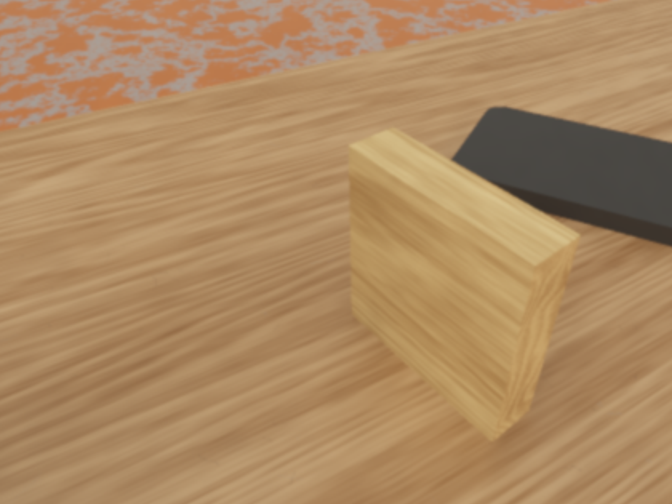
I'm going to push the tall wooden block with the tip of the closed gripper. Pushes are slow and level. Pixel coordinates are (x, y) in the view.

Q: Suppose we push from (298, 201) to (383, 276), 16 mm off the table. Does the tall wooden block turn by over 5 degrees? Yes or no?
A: No
